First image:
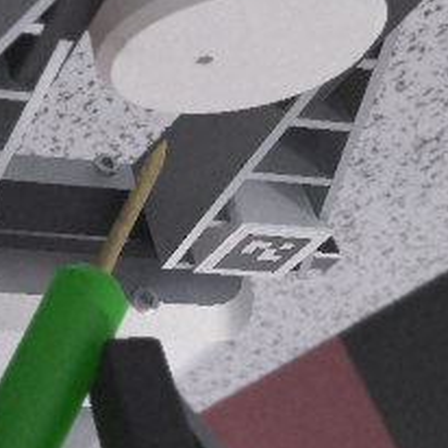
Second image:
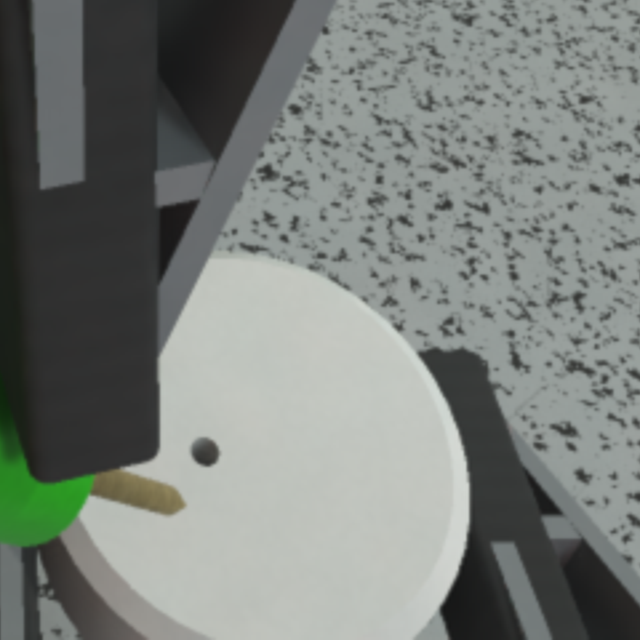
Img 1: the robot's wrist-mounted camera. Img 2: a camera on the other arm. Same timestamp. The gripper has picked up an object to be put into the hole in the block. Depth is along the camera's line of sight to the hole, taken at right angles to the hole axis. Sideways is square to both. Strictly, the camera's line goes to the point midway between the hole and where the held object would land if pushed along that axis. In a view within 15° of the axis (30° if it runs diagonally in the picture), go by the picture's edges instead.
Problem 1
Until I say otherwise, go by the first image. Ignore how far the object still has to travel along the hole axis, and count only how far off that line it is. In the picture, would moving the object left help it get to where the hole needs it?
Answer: No
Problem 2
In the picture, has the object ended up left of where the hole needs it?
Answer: Yes
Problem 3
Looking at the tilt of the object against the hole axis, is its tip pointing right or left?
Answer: Right
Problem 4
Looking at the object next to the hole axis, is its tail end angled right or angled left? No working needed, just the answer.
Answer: Left
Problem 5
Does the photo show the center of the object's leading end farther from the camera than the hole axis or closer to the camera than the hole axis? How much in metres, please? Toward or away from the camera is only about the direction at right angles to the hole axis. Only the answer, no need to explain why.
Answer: 0.0036 m farther
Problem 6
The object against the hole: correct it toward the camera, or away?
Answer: toward the camera
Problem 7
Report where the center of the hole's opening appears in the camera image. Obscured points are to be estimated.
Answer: (203, 60)
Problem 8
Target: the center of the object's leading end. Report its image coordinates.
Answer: (165, 140)
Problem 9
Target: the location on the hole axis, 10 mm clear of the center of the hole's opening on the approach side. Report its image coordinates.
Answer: (222, 130)
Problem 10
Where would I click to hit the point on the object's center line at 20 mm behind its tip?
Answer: (101, 270)
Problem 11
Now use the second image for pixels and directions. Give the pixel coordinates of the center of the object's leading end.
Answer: (184, 505)
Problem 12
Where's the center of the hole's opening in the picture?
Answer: (205, 451)
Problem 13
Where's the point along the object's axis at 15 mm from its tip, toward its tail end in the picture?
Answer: (87, 476)
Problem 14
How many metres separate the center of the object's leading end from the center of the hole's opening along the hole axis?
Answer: 0.0084 m
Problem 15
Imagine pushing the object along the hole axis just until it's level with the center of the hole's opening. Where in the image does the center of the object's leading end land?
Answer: (170, 542)
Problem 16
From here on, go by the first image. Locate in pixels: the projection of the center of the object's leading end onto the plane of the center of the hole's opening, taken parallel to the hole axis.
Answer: (152, 83)
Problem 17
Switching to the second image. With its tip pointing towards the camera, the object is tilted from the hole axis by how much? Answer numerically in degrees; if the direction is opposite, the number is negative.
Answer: -25
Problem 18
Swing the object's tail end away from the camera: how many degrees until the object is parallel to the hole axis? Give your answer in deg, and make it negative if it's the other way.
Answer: +25
